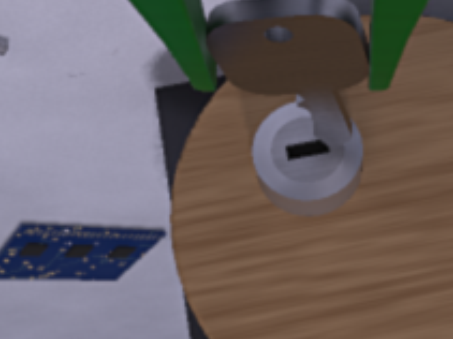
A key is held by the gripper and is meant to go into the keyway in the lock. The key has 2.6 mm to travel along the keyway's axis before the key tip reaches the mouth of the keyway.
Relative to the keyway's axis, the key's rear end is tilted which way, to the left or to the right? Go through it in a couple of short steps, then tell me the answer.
Tip at (335, 139)
30 mm back along its center line: (295, 57)
If it were straight, that would be at (331, 51)
The difference has a component of 37.0 px to the left
At about 6.73 px/mm, that's 37.0 / 6.73 = 5.5 mm
Its rear end leans asin(5.5 / 30) = 11° that way, so its tip points to the right
=> Left

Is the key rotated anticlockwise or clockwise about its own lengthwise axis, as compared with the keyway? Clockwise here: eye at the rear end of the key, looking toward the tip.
Clockwise

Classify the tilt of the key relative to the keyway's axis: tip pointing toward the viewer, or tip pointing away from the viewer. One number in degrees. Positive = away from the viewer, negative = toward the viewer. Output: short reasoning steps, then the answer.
Tip at (335, 139)
30 mm back along its center line: (295, 57)
If it were straight, that would be at (331, 51)
The difference has a component of 1.8 px toward the viewer
At about 5.79 px/mm, that's 1.8 / 5.79 = 0.3 mm
Its rear end leans asin(0.3 / 30) = 1° that way, so its tip points away from the viewer
=> 1

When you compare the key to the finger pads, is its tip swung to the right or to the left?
Right

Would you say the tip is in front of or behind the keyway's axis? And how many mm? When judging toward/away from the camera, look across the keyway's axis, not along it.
0.2 mm behind

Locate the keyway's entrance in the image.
(307, 149)

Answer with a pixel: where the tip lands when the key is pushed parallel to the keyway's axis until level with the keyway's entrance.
(335, 146)

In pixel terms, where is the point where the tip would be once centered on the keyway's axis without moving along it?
(306, 143)
